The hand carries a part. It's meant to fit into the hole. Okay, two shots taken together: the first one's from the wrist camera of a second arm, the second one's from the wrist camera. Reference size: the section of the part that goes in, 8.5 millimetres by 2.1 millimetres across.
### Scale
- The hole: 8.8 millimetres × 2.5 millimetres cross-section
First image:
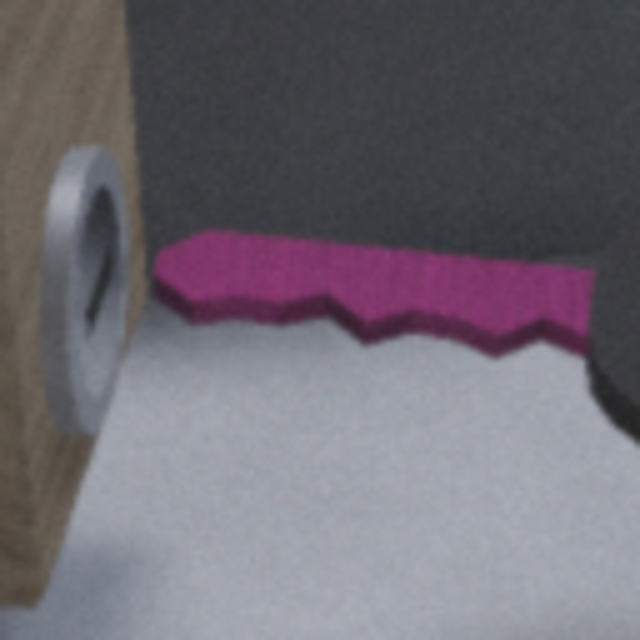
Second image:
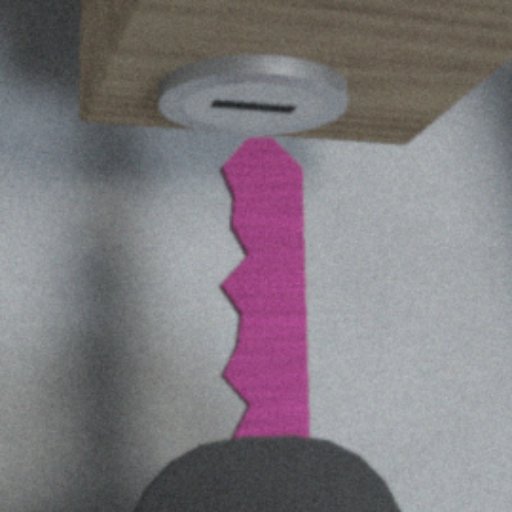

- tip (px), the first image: (157, 275)
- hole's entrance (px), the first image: (99, 292)
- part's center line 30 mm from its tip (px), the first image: (594, 320)
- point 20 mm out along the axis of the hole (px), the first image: (388, 309)
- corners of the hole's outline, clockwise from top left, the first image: (110, 242), (112, 272), (87, 343), (84, 312)
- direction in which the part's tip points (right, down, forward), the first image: [-0.99, -0.10, 0.00]
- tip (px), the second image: (258, 139)
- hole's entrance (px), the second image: (253, 106)
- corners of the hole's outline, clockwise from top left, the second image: (214, 99), (297, 105), (291, 113), (208, 106)
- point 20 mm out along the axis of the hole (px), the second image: (255, 297)
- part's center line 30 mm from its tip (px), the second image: (265, 440)
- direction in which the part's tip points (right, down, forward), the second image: [-0.03, -0.98, 0.19]
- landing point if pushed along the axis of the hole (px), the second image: (258, 101)
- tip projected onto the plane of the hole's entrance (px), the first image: (97, 271)
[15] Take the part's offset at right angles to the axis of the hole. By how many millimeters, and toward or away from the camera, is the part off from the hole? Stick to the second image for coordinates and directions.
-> 2 mm toward the camera.
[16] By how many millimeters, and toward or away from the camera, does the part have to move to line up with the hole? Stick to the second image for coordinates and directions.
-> 2 mm away from the camera.
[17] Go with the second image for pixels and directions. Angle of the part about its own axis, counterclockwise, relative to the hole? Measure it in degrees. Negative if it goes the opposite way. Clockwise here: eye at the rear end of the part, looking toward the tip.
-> 3
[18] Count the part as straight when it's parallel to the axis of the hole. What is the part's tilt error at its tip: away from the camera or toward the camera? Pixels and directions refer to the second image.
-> The tip is off by 4° toward the camera.
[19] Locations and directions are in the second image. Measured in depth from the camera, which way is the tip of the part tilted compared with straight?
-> Toward the camera
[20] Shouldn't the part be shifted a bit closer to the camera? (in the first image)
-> No
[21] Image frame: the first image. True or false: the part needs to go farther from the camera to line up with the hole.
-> True
